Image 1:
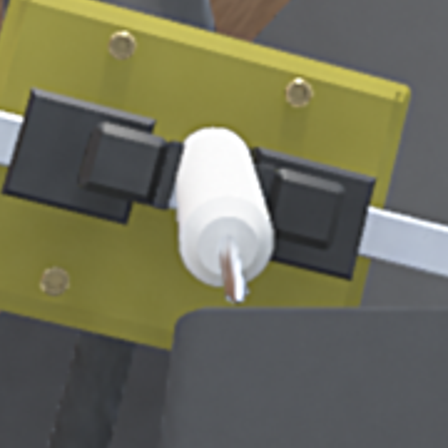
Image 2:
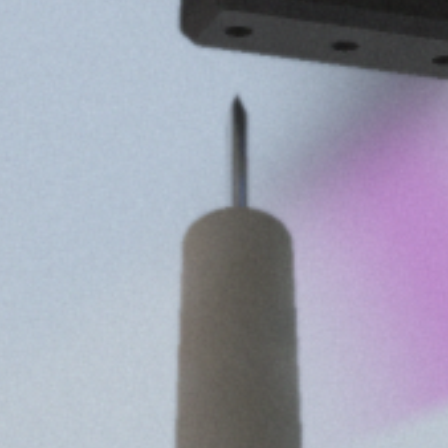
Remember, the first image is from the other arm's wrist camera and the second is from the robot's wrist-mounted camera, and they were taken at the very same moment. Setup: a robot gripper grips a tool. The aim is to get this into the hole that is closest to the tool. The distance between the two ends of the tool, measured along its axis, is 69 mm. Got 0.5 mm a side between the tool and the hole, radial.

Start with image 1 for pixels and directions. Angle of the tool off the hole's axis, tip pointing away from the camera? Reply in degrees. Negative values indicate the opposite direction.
-33

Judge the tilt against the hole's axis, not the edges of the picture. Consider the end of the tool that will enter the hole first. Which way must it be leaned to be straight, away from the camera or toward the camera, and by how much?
Away from the camera, 33°

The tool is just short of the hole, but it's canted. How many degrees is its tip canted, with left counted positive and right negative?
-5°

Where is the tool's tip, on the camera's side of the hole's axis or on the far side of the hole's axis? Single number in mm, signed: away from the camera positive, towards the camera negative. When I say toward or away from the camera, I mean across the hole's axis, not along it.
2.2
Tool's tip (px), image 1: [237, 301]
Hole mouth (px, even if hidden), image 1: [236, 353]
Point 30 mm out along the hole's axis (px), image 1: [256, 143]
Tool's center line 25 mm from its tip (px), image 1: [226, 239]
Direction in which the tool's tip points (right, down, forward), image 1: [0.15, 0.07, -0.99]
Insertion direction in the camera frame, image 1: [0.00, 0.59, -0.81]
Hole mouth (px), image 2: [238, 31]
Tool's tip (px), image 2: [236, 94]
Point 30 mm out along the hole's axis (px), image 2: [231, 290]
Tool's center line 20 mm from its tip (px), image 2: [237, 218]
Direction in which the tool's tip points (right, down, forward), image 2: [-0.01, -0.55, 0.83]
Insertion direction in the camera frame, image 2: [0.02, -0.92, 0.40]
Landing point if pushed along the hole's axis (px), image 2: [238, 24]
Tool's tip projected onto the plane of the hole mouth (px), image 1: [231, 367]

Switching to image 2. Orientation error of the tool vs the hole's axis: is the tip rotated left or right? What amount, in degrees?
1 degree left

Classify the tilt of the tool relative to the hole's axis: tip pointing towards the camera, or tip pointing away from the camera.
Away

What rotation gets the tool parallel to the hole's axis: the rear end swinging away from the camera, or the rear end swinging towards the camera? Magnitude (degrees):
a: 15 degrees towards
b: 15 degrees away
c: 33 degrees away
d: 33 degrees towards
c
